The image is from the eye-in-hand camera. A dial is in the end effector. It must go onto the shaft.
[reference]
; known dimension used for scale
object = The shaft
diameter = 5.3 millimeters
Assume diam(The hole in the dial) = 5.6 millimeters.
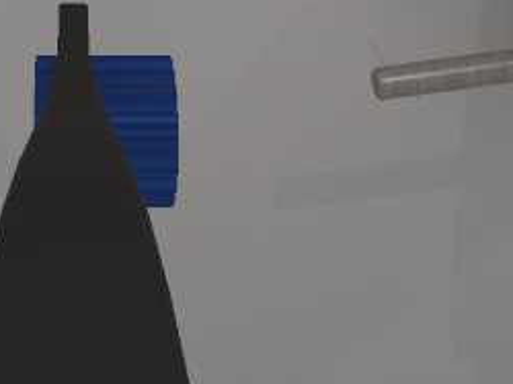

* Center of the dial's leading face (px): [171, 130]
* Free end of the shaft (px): [375, 84]
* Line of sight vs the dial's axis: 84°
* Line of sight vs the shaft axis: 78°
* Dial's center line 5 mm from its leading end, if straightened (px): [140, 135]
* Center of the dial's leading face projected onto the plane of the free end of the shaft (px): [377, 103]

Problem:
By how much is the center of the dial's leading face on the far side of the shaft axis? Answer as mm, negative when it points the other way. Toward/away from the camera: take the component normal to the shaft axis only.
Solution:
1

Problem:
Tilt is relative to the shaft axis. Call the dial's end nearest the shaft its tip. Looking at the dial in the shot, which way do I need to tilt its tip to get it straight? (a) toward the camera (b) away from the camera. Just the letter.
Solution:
a
